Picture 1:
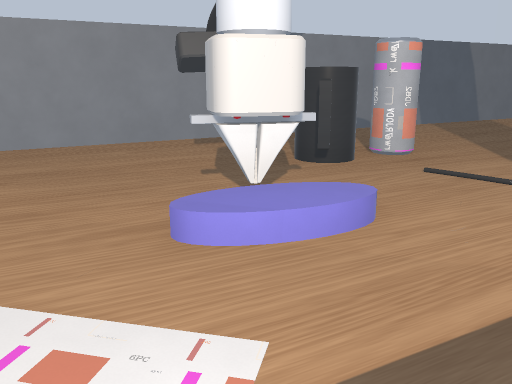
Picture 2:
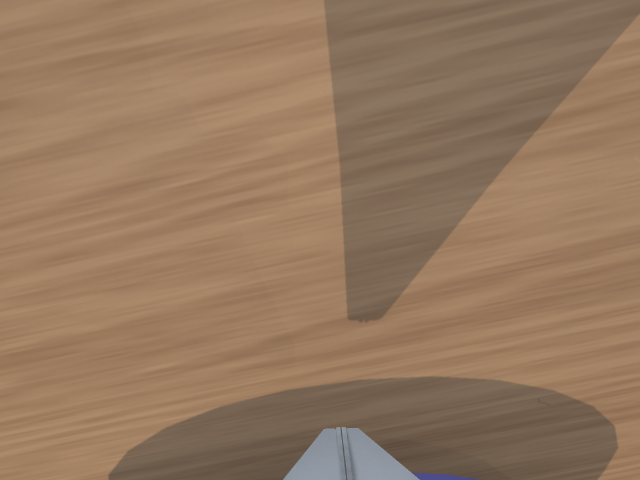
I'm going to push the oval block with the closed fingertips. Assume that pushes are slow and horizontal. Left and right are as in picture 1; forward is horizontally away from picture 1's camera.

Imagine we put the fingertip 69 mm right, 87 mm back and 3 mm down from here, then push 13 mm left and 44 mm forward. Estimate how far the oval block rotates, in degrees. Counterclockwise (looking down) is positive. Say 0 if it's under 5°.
24
